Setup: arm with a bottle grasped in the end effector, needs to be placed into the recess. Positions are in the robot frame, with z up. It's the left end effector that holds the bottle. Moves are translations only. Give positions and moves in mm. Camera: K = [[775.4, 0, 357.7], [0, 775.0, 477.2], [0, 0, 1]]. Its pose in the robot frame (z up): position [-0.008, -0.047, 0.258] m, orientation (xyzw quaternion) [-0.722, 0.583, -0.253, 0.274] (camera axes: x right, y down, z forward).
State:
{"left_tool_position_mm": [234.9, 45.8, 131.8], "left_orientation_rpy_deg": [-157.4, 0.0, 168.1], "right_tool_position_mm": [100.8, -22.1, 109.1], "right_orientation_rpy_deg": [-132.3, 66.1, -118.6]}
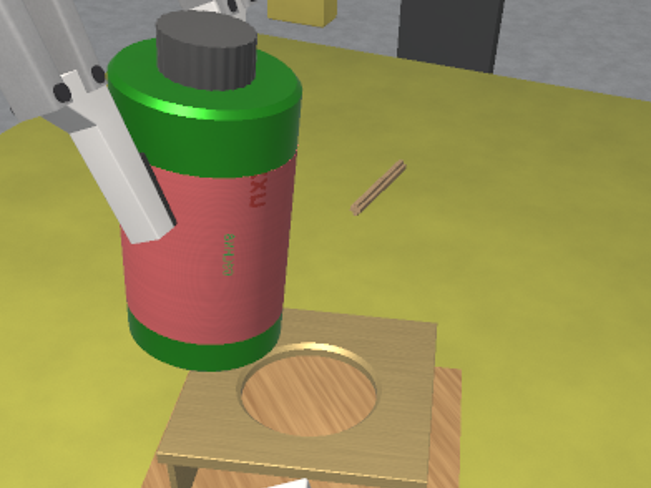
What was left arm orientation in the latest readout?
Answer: [-157.4, 0.0, 168.1]

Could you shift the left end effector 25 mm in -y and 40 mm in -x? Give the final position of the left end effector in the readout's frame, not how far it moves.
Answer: [194.9, 20.8, 131.8]

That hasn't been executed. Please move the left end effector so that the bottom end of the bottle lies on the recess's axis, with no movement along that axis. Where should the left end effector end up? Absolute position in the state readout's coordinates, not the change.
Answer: [251.4, 7.4, 131.8]
